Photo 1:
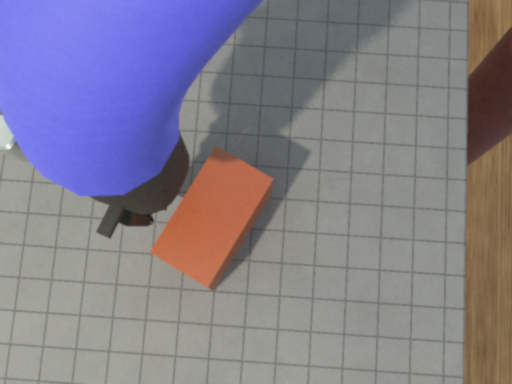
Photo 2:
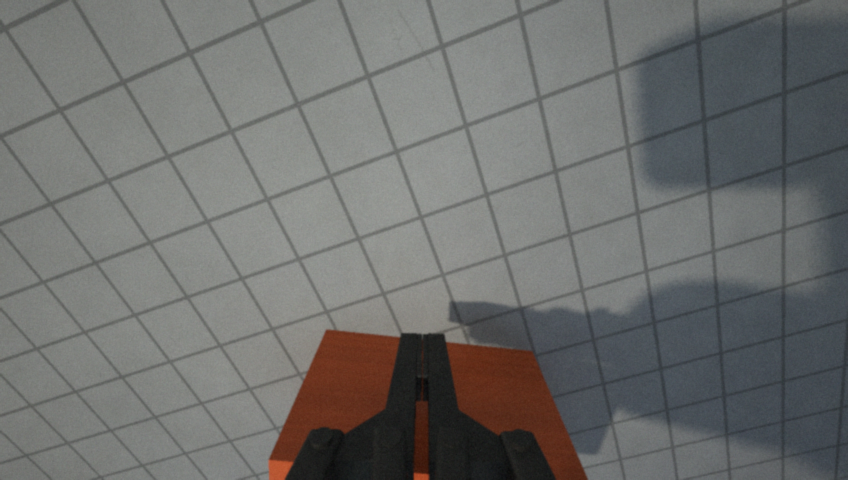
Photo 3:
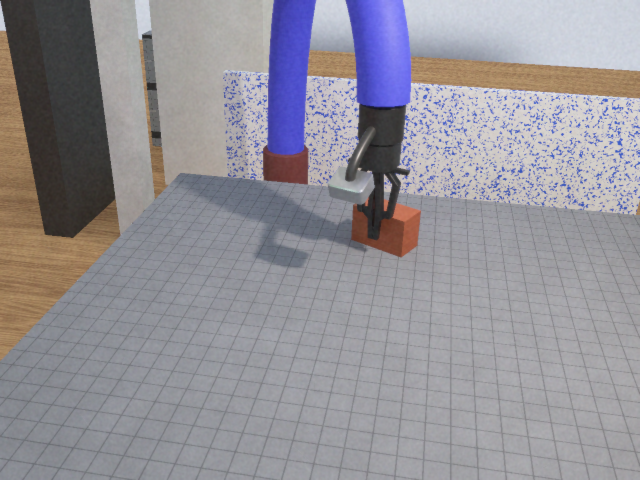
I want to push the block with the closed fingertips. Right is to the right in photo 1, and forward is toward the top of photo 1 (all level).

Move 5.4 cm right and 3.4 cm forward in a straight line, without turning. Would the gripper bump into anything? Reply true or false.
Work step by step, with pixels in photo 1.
Path of the gripper's tip: (164, 199) to (236, 155)
Height above the table: 2.7 cm to 2.7 cm
After 2.1 cm, a finger hits the block at (181, 200).
Answer: true
